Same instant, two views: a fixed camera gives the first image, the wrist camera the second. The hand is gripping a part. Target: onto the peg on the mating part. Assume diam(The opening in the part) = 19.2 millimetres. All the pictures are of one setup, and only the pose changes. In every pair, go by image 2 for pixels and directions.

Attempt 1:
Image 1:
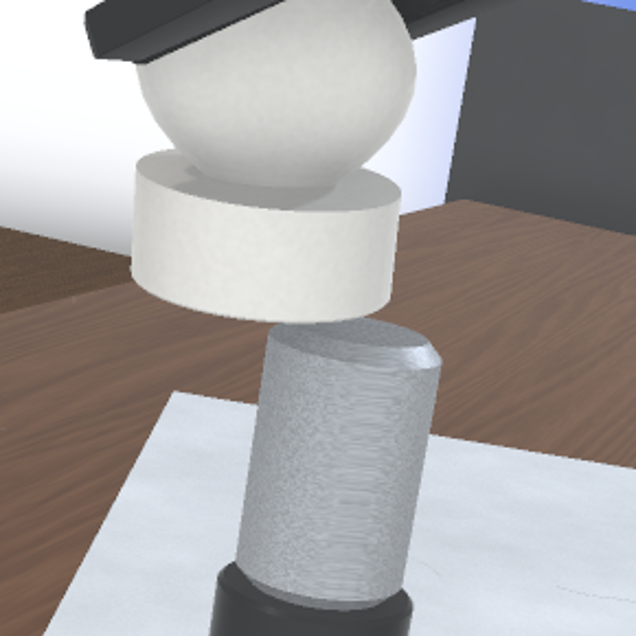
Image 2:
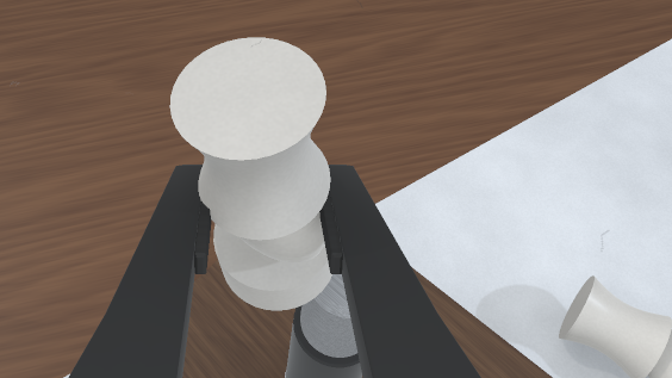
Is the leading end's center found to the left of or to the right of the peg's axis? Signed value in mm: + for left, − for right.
16.2
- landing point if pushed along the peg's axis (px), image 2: [277, 265]
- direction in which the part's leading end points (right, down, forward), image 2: [0.12, 0.62, 0.78]

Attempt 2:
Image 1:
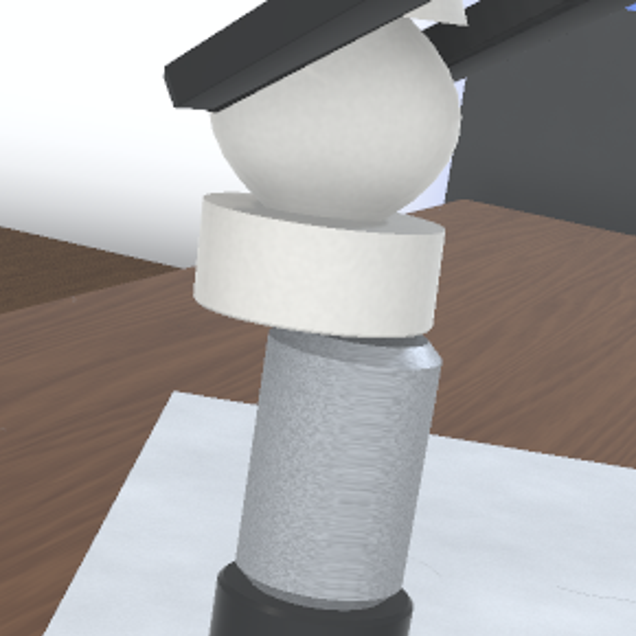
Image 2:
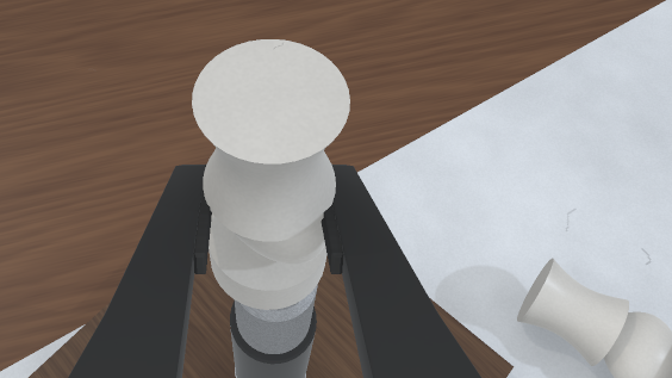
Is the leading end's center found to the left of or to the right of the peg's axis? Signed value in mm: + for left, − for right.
1.8
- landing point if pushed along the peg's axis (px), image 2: [267, 255]
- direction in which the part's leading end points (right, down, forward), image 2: [0.01, 0.61, 0.79]

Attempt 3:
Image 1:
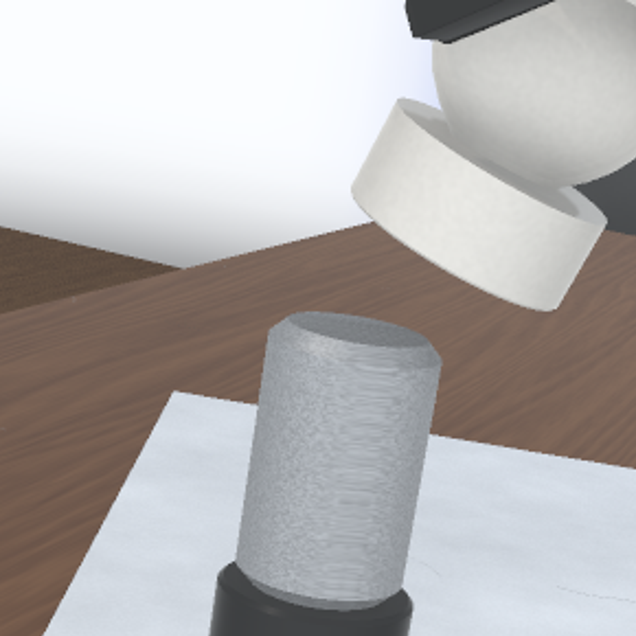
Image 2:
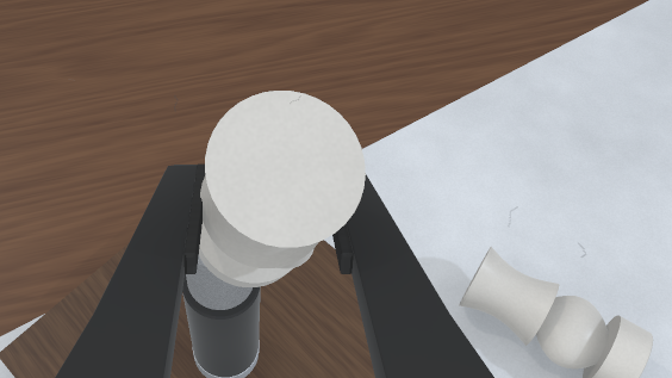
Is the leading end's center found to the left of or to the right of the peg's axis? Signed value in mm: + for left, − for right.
-7.5
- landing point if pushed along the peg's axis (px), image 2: [249, 249]
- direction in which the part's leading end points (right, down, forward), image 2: [-0.10, 0.35, 0.93]

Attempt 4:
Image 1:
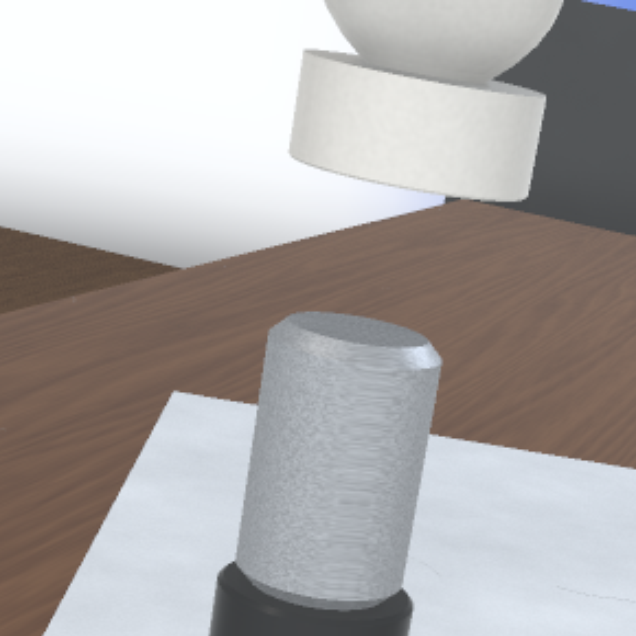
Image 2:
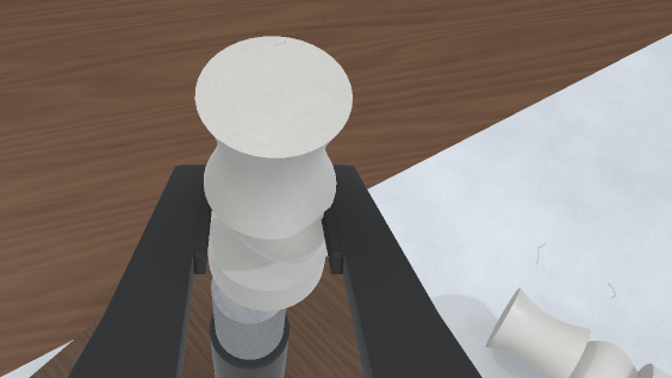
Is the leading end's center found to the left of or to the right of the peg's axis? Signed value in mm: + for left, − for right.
-3.7
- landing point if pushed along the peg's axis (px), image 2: [265, 286]
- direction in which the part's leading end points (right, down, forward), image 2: [0.00, 0.63, 0.78]

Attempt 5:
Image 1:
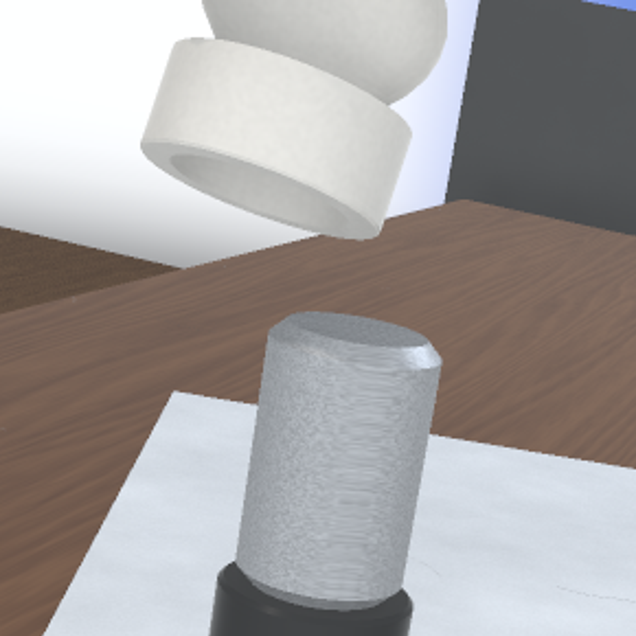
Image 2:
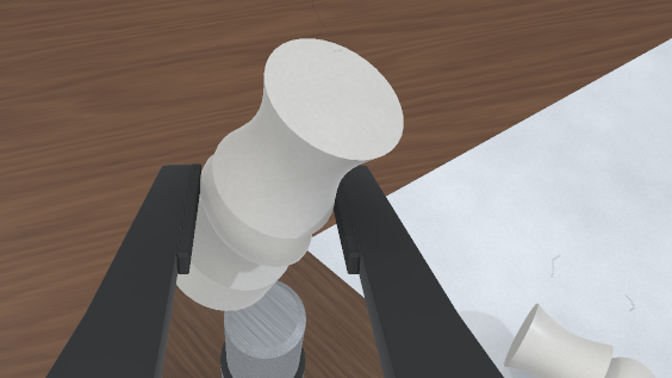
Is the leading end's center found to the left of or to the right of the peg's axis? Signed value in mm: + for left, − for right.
9.8
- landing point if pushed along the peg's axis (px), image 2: [221, 280]
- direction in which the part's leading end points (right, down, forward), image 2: [-0.36, 0.61, 0.71]

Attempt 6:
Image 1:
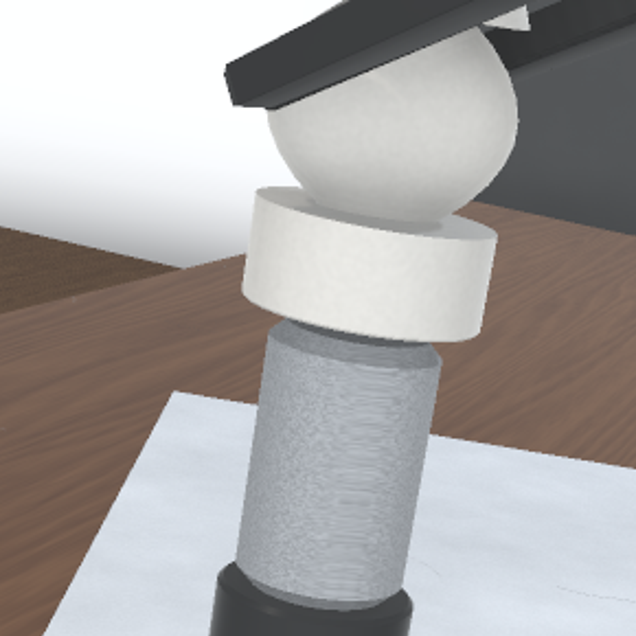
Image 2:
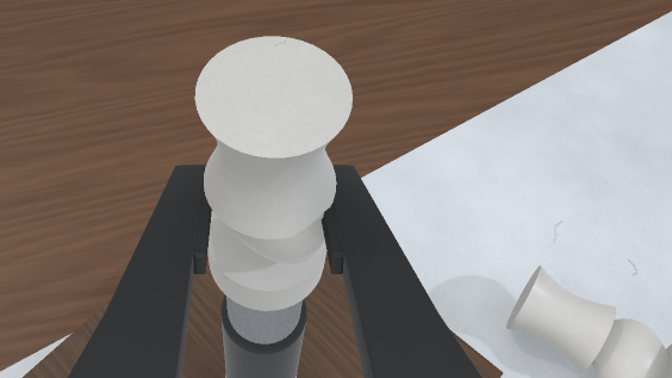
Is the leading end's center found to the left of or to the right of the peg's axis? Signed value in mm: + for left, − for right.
0.0
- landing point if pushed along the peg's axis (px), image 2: [266, 259]
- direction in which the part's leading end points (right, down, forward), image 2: [0.00, 0.63, 0.78]
